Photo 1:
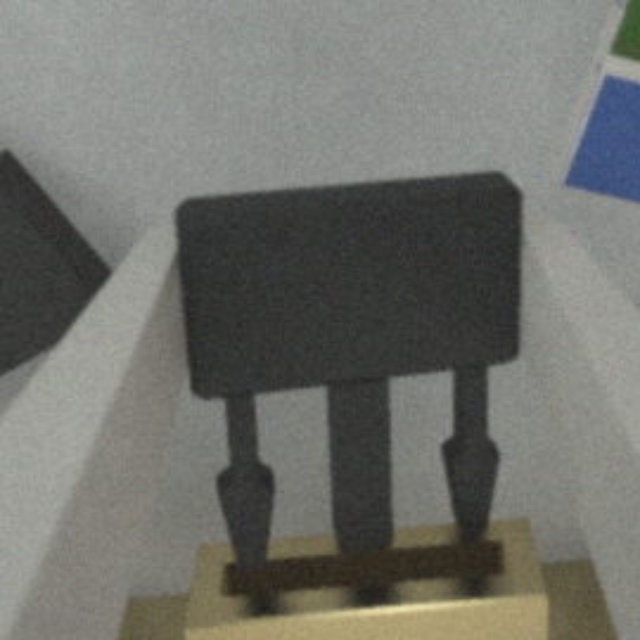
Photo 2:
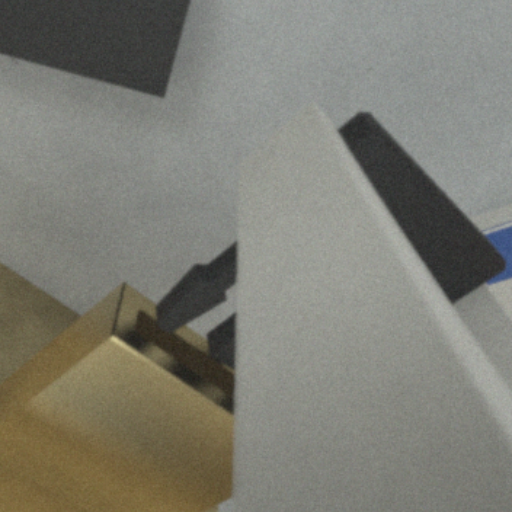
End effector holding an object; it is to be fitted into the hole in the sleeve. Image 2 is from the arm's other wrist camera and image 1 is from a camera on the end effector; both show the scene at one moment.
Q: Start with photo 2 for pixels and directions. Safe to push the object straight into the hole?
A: No. Swing the object's rear end 7° toward the viewer, pivoting on its leading end. Turn it 8° clockwise, as seen from its rear end. Move the object 2.1 mm toward the bottom of the picture and 2.6 mm toward the viewer. Then slide it straight in.

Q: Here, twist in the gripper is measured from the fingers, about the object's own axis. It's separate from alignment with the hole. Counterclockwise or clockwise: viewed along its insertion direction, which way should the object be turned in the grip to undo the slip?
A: It should be turned clockwise in the grip.

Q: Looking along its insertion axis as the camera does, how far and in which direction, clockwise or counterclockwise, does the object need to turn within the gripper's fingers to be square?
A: It needs to turn 8° clockwise in the fingers.
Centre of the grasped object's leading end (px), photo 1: (362, 539)
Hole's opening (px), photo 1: (364, 568)
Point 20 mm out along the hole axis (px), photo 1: (352, 442)
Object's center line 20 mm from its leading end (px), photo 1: (358, 403)
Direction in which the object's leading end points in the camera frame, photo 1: [0.02, 0.95, 0.30]
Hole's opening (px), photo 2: (213, 372)
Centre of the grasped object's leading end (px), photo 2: (219, 354)
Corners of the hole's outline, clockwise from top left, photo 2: (138, 307), (283, 407), (284, 433), (133, 331)
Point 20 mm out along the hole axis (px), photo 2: (298, 316)
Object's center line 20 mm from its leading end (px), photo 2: (305, 291)
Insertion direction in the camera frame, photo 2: [-0.67, 0.60, 0.45]
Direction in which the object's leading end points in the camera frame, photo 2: [-0.71, 0.62, 0.33]
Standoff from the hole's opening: 1.4 mm
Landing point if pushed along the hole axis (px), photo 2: (214, 357)
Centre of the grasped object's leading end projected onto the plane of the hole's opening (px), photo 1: (363, 547)

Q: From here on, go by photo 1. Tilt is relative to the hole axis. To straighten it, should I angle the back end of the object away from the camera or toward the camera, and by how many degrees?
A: Toward the camera, 6 degrees

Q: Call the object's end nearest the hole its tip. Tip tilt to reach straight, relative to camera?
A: 6° away from the camera.
